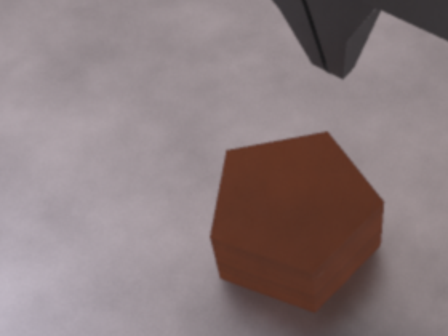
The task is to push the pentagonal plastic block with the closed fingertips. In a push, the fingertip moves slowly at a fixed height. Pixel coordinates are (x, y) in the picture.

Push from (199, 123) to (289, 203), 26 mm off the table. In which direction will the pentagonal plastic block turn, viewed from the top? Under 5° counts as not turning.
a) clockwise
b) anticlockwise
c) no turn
b
